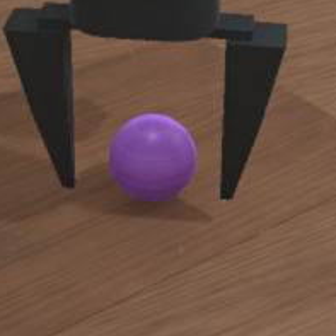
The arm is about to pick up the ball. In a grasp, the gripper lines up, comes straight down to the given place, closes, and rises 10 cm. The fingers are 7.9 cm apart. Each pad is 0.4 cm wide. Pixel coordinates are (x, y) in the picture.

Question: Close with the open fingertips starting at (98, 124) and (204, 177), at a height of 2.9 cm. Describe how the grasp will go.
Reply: It's held firmly, and lifts cleanly.
